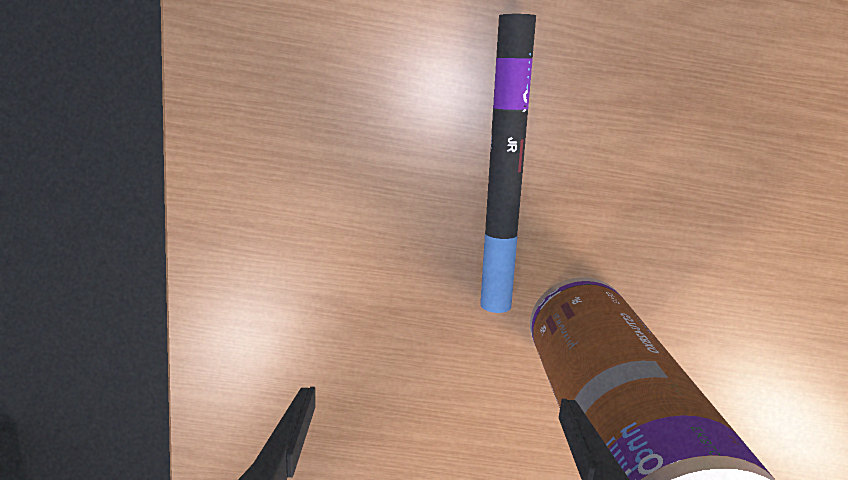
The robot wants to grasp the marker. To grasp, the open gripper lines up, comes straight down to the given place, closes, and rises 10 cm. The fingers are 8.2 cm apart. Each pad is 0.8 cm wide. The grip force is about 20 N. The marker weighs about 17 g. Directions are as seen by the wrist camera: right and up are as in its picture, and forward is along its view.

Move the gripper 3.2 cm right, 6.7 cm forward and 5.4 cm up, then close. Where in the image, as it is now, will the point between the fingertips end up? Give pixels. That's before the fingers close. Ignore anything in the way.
(502, 241)

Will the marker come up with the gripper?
No.
